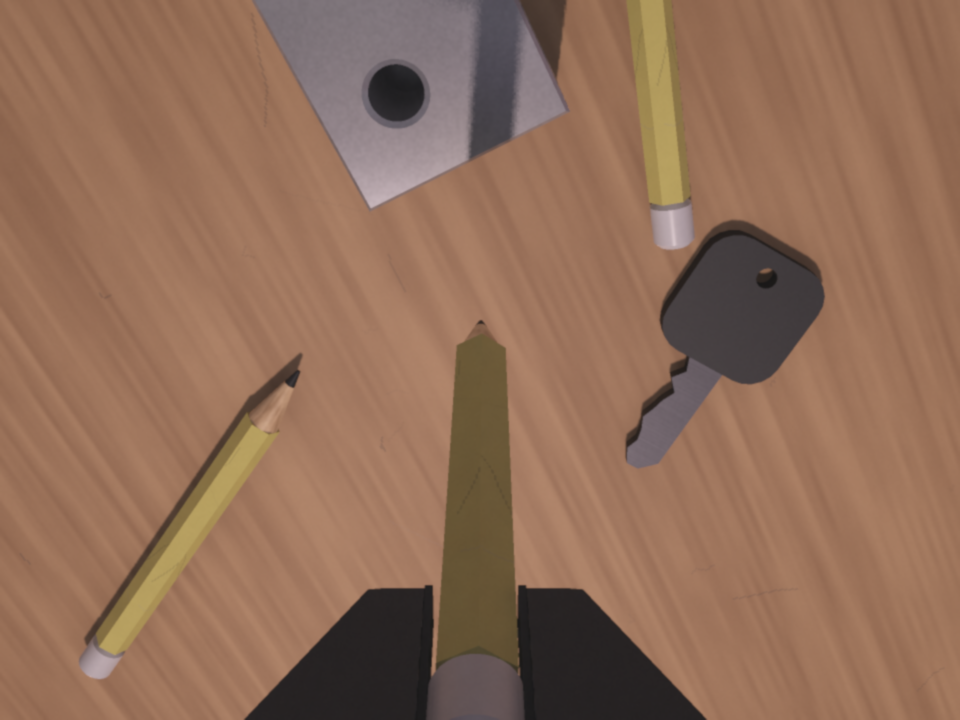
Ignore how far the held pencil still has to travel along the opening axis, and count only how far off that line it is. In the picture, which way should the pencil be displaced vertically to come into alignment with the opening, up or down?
Up

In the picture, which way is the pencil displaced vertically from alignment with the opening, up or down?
Down

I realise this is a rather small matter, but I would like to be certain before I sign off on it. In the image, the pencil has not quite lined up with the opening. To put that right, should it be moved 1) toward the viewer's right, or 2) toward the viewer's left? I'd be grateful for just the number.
2

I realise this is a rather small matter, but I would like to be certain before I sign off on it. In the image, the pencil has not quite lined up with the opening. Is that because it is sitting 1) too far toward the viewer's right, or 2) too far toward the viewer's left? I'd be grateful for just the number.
1

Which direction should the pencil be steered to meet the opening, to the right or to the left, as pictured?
It should be steered to the left.
